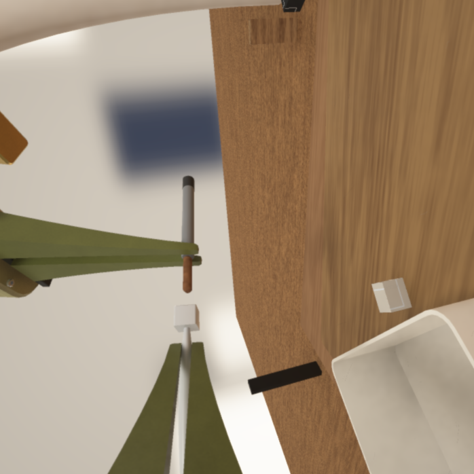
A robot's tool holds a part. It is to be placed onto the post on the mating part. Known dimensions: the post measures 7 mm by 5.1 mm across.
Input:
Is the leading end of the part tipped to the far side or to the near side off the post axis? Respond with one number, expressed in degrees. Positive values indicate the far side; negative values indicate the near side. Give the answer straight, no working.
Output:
0

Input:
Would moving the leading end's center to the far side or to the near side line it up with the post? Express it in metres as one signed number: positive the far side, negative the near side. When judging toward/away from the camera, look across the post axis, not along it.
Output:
0.0002
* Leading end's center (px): (187, 308)
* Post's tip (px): (187, 291)
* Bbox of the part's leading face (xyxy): [173, 303, 199, 313]
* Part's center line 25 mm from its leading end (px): (186, 356)
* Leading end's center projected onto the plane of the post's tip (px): (187, 291)
